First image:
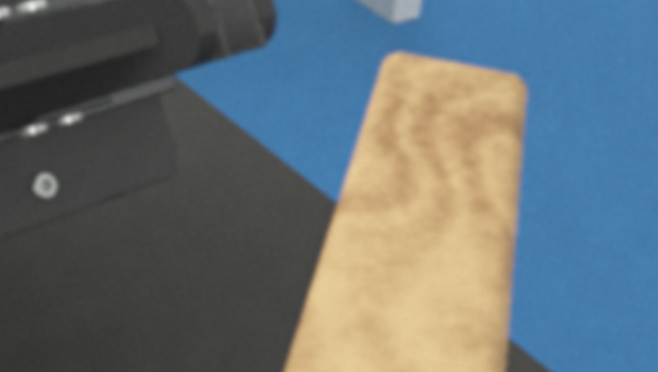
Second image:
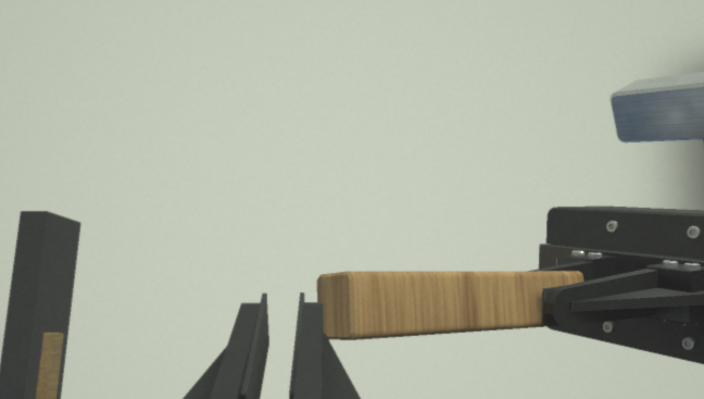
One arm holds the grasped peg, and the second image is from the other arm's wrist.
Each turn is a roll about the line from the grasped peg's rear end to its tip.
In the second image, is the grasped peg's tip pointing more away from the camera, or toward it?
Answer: Toward
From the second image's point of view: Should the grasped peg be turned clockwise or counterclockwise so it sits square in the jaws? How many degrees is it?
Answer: 11° clockwise
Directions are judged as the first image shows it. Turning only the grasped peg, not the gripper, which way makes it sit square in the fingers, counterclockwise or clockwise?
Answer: Counterclockwise
